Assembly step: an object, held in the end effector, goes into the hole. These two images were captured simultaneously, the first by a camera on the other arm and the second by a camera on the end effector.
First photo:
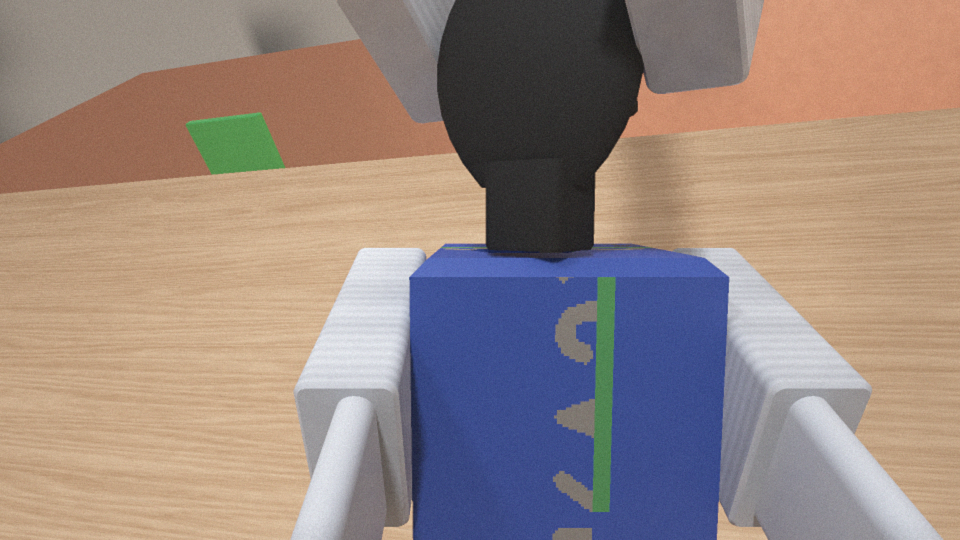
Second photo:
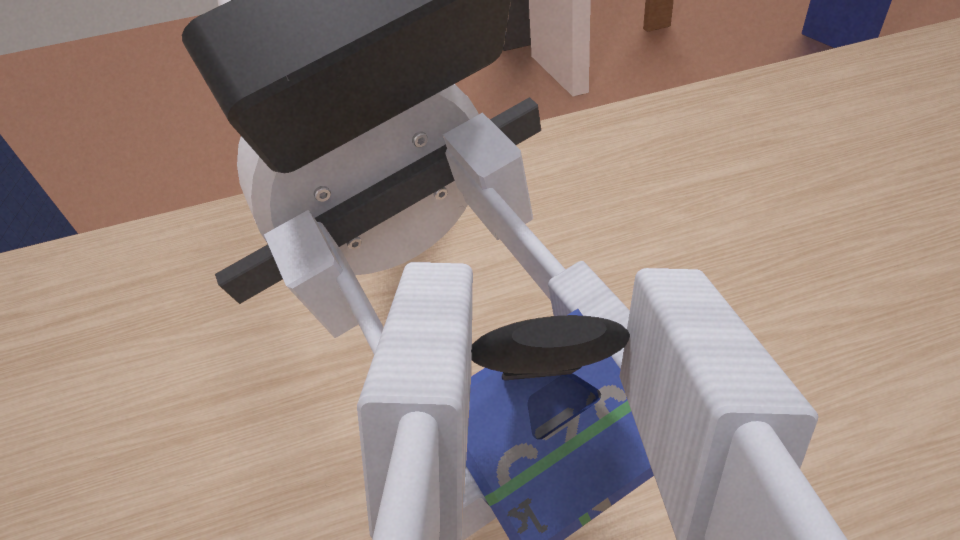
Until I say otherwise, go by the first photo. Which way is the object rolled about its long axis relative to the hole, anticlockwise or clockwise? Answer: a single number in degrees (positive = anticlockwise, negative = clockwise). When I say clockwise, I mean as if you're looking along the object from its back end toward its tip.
-27

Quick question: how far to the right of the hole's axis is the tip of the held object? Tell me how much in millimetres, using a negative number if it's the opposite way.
1

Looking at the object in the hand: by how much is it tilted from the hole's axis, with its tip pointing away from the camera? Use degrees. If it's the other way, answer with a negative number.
0

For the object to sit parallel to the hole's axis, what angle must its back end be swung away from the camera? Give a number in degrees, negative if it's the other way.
0

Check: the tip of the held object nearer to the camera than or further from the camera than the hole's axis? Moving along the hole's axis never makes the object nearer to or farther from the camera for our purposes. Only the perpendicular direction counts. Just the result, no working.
Nearer

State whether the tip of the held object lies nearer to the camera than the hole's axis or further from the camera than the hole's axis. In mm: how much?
Nearer, 9 mm
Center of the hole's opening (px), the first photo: [526, 251]
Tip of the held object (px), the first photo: [530, 249]
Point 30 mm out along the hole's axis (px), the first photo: [528, 36]
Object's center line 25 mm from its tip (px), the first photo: [532, 46]
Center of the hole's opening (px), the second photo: [559, 401]
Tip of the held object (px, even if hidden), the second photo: [535, 361]
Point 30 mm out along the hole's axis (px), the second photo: [585, 393]
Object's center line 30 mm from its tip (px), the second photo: [553, 339]
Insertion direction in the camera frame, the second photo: [0.01, 0.28, 0.96]
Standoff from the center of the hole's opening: 1 mm
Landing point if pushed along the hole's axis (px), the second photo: [535, 361]
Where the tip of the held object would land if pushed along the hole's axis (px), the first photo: [530, 256]
